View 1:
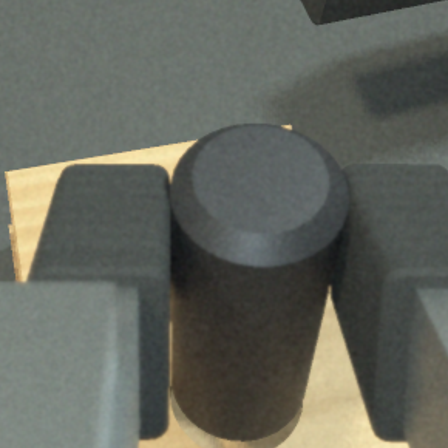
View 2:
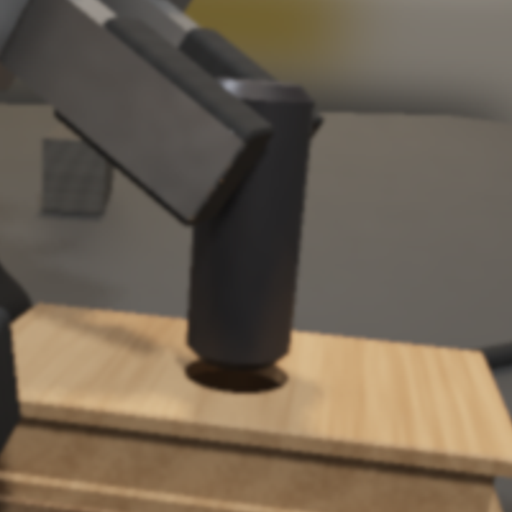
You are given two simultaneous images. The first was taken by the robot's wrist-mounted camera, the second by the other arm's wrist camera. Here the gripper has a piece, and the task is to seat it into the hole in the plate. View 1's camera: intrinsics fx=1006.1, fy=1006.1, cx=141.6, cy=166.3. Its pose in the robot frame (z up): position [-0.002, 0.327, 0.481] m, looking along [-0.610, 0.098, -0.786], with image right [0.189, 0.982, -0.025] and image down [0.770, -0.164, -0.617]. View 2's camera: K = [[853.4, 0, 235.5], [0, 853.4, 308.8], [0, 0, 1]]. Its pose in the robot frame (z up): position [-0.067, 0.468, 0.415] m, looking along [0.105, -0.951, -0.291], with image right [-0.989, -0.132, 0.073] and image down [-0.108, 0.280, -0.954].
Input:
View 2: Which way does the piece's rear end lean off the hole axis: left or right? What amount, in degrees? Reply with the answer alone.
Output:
0°
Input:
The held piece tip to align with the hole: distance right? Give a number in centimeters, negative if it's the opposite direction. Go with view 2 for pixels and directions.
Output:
0.01
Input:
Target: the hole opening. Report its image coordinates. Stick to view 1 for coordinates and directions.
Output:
x=236, y=393
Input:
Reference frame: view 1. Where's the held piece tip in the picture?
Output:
x=237, y=384
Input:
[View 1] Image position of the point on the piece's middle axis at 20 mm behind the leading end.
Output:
x=246, y=299
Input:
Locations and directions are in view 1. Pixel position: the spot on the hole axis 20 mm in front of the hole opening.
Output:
x=245, y=311
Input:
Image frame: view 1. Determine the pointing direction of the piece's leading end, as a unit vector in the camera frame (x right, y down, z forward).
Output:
[0.02, 0.62, 0.79]
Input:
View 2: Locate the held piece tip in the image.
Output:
x=237, y=357
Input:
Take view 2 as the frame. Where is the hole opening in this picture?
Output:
x=236, y=373
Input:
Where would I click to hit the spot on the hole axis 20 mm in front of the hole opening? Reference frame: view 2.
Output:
x=246, y=247
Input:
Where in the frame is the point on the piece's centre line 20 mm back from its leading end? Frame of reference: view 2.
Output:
x=247, y=229
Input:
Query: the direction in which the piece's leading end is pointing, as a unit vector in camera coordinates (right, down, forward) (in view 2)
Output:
[-0.07, 0.95, 0.29]
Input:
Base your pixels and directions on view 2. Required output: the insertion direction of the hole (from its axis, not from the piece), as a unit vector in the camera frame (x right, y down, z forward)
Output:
[-0.07, 0.95, 0.29]
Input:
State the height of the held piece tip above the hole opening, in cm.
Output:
0.27 cm
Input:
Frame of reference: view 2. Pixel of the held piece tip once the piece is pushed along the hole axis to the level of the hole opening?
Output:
x=235, y=373
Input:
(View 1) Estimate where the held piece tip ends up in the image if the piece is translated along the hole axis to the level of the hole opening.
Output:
x=236, y=394
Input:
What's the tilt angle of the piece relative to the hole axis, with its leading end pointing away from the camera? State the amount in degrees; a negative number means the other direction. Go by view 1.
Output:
0
